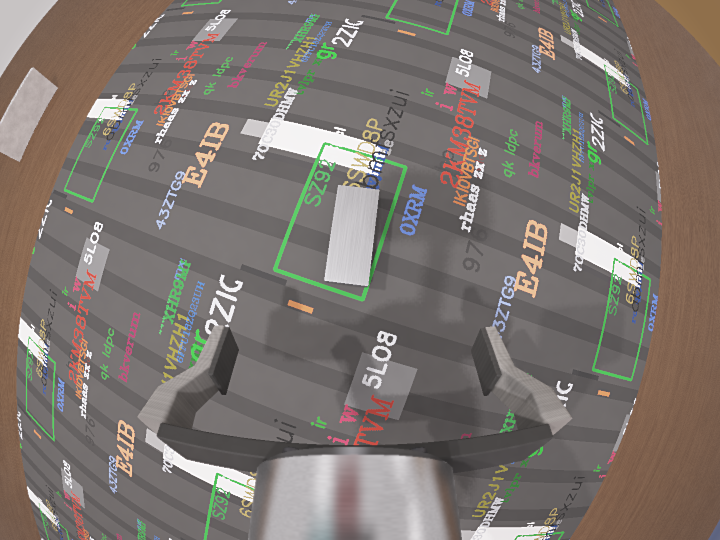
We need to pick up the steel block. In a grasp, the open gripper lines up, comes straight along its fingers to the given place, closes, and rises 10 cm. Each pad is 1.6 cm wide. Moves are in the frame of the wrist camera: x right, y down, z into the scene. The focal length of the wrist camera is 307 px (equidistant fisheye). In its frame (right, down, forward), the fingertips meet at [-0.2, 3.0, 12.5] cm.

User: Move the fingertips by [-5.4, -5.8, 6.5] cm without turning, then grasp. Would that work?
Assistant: No

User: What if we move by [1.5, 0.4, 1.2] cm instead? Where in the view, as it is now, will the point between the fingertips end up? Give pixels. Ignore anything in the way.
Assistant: [387, 343]

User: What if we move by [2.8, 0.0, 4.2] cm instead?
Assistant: [406, 324]

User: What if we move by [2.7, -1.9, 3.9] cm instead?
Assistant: [405, 289]
